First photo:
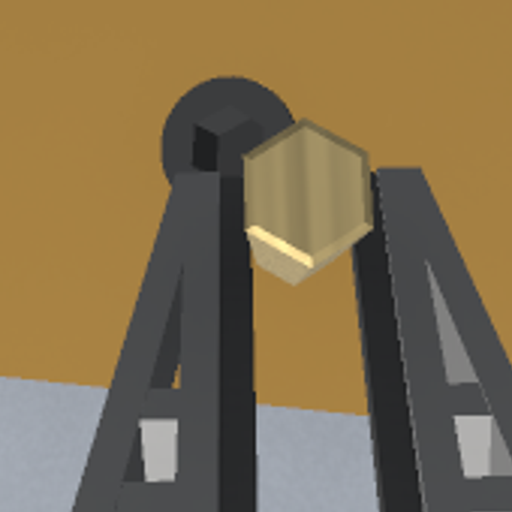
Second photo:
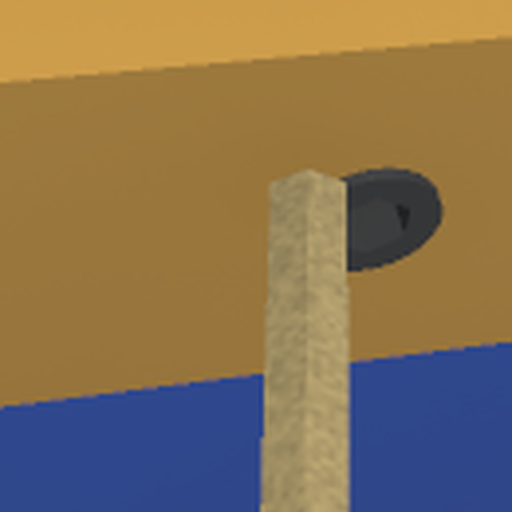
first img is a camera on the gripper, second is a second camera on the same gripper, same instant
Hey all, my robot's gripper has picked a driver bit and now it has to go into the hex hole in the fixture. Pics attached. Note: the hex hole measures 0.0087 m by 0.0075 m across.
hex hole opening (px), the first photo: (227, 146)
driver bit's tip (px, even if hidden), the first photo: (292, 242)
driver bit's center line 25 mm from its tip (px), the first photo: (296, 229)
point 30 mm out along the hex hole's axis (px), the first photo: (141, 106)
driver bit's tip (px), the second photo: (308, 193)
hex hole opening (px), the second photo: (371, 226)
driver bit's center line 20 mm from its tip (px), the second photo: (306, 370)
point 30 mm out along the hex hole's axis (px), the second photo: (450, 488)
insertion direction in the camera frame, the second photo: [-0.22, -0.71, 0.67]
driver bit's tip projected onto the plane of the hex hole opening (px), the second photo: (303, 175)
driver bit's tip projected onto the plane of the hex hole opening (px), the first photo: (297, 243)
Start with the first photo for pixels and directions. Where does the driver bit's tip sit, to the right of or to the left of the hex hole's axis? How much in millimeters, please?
right, 7.1 mm
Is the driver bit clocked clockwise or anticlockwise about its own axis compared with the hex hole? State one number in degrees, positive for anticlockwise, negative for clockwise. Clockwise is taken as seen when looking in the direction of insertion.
5.9
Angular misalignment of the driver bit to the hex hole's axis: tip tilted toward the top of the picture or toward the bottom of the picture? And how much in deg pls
up, 1.0 degrees
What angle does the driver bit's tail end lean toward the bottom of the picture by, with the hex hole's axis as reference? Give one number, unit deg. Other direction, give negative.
1.0
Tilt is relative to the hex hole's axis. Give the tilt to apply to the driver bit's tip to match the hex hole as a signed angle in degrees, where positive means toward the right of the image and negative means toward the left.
+12.8°
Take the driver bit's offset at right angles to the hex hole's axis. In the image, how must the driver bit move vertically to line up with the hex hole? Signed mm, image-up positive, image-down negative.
+9.9 mm
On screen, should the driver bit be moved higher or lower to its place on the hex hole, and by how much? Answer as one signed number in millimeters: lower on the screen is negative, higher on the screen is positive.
+9.9 mm
